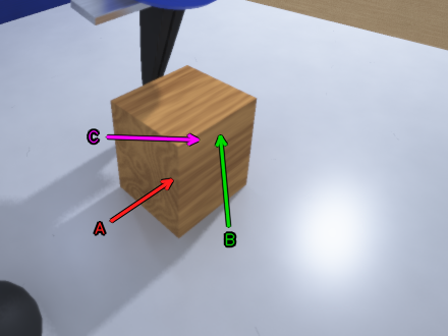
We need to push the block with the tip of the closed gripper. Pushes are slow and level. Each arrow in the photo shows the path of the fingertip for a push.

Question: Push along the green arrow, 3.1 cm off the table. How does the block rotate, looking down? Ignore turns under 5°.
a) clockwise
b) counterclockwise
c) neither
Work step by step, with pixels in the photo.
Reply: The push goes from (228, 225) to (220, 136).
In the photo, it goes mostly up.
The center of mass is at (183, 145). Projected to the push's height, it's at (183, 152).
The push's line passes right of the center of mass.
Pushing up, right of the center of mass, turns it counterclockwise.
Answer: b
